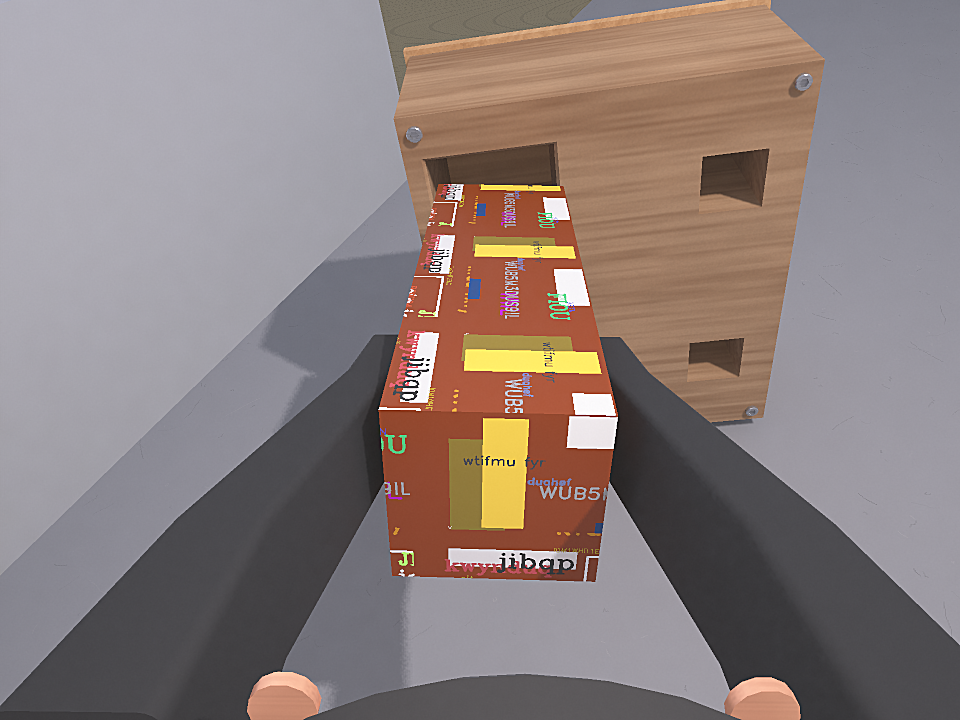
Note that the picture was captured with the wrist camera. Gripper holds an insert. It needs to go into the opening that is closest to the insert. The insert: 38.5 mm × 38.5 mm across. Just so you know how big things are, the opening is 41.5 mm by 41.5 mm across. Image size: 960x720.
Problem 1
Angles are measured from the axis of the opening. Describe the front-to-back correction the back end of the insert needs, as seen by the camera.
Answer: Leaning away from the camera

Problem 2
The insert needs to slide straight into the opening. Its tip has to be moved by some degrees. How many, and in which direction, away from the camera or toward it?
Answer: 10 degrees, toward the camera.

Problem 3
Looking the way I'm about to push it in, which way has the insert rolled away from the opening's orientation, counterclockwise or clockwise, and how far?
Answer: Clockwise, 8°.

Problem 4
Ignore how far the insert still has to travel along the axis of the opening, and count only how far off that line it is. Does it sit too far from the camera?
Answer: Yes.

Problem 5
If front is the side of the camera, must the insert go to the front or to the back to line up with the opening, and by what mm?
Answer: To the front, 2.5 mm.

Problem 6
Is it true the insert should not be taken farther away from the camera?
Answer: Yes

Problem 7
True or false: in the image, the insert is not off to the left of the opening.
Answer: True

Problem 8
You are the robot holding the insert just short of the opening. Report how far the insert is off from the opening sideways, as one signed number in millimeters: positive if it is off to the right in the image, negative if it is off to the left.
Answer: +0.6 mm

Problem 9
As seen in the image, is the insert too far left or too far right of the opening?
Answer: Too far right
